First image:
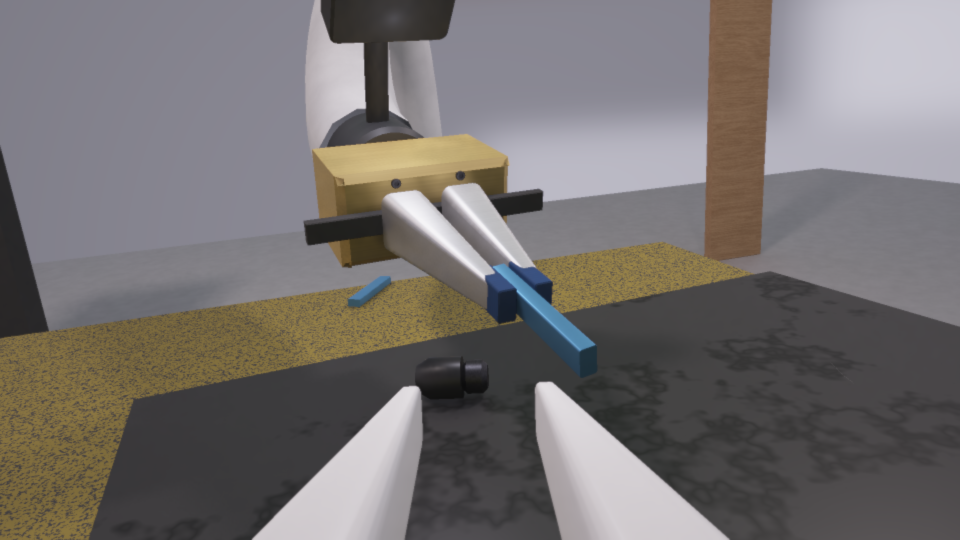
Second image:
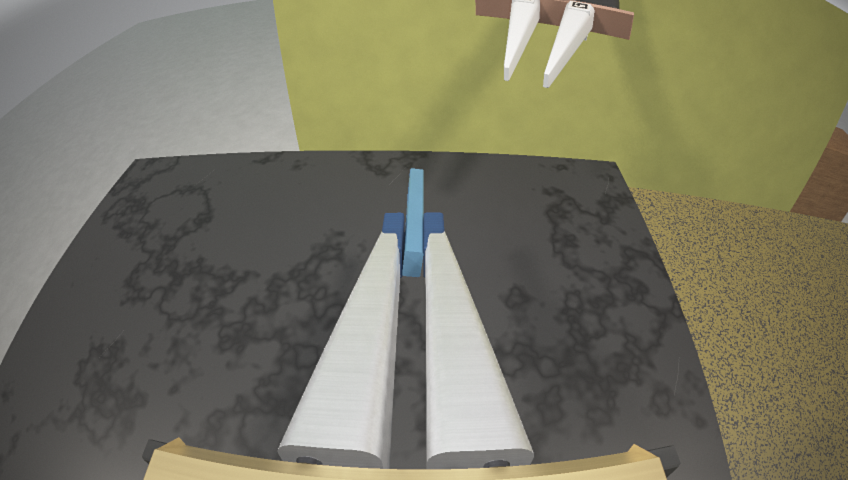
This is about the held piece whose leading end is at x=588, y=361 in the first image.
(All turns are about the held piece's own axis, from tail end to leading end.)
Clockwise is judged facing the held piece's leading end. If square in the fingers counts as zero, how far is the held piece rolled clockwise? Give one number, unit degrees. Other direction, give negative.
-7
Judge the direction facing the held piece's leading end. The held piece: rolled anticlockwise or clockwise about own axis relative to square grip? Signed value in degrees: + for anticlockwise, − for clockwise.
7
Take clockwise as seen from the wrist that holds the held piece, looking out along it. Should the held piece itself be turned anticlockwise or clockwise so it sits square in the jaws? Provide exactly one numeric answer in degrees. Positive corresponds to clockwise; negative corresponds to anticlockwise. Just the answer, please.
-7
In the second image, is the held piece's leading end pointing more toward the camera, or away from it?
away
